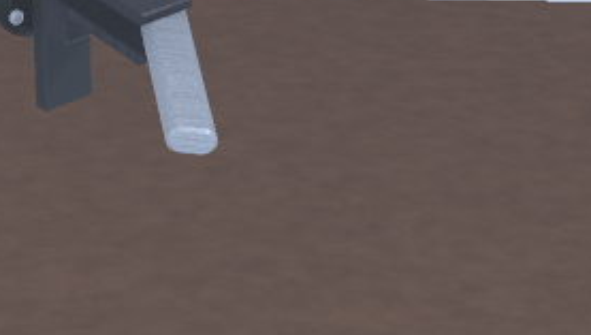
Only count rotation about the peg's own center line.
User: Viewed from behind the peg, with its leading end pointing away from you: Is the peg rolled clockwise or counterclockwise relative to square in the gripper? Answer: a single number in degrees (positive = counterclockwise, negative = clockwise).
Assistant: +8
